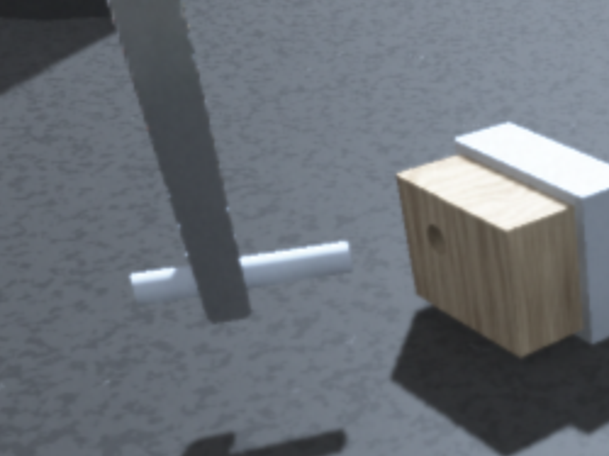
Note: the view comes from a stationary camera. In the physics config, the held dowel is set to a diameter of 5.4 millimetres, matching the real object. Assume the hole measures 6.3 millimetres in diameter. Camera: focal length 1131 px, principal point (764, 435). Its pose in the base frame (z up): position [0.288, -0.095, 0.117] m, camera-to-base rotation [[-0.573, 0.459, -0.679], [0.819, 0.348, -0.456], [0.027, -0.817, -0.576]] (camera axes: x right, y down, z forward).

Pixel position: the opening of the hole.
(436, 240)
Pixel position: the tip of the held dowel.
(349, 257)
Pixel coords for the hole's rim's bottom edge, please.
(443, 255)
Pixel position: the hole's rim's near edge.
(443, 237)
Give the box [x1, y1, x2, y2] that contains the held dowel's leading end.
[346, 242, 353, 272]
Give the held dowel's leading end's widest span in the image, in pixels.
31 px
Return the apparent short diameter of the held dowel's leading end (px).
2 px
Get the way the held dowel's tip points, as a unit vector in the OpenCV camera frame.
[0.90, -0.22, 0.38]
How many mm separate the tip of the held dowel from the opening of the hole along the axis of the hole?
20.3 mm
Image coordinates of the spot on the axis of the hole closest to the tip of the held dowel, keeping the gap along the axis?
(342, 273)
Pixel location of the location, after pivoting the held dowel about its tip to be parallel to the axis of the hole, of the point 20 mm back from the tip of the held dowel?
(243, 293)
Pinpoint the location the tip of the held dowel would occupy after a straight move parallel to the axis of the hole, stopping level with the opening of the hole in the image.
(445, 224)
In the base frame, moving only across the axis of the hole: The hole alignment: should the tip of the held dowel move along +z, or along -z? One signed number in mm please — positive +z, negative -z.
-4.7
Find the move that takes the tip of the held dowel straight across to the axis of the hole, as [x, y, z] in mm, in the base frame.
[-0.5, -3.9, -4.7]
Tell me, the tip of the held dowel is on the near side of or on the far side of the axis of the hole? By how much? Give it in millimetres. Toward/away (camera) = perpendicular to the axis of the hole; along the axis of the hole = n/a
Near side, 5.6 mm
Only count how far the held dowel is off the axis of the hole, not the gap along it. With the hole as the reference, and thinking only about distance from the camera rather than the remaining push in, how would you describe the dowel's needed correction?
Further from the camera
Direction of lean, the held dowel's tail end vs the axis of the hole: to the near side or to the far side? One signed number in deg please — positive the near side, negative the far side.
-19
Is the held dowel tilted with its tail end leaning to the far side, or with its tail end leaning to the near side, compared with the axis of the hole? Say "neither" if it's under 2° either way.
Far side
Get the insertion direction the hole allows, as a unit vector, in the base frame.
[-0.99, 0.14, 0.00]
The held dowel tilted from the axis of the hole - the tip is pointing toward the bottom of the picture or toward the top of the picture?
Down
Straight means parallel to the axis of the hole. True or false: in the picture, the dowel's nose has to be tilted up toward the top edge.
True
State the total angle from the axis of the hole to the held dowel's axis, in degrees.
21°
